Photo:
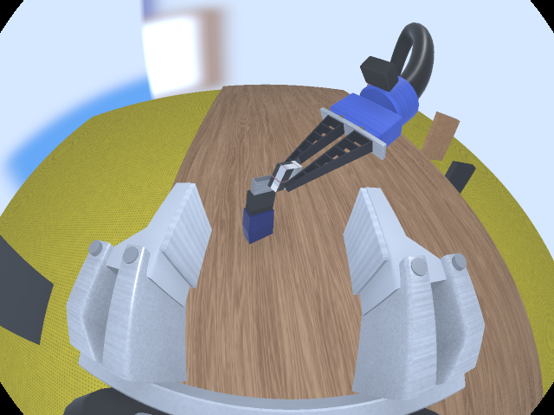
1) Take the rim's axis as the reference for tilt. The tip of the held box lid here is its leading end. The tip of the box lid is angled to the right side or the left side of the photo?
It is angled to the left side.
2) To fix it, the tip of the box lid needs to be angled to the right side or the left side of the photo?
It needs to be angled to the right side.
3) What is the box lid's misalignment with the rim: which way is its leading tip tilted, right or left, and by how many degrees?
Left, 12 degrees
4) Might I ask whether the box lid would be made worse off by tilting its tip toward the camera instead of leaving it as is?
Yes
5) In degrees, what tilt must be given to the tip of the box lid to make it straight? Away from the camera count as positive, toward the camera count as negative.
+5°
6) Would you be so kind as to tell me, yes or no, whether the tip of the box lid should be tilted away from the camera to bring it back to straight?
Yes
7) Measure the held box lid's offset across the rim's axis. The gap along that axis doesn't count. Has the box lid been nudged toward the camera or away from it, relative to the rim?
Toward it
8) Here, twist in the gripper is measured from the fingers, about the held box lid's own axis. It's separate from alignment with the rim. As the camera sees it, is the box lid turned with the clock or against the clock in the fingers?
against
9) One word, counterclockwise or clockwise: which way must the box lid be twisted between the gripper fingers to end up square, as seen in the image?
clockwise
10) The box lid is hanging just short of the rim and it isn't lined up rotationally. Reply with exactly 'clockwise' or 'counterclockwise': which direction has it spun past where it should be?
counterclockwise
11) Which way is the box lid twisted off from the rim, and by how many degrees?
Counterclockwise, 14°
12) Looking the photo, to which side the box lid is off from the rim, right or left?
Right
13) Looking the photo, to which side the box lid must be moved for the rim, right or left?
Left
